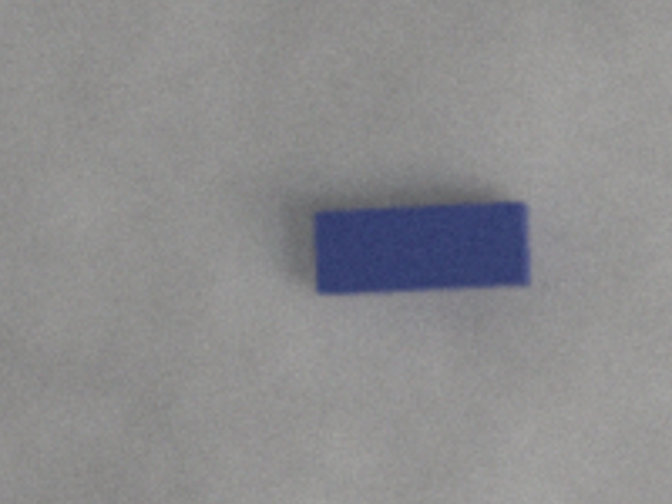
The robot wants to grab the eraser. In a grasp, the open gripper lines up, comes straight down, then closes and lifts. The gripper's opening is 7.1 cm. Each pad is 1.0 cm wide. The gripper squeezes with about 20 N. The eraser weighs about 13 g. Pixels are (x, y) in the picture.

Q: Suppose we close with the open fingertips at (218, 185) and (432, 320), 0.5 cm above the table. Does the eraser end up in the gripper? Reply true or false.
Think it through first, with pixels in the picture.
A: Way in: clear.
The fingers overlap it by 0.7 cm from their tips.
They meet a corner or a slope.
That's too steep for friction to hold.
Answer: false
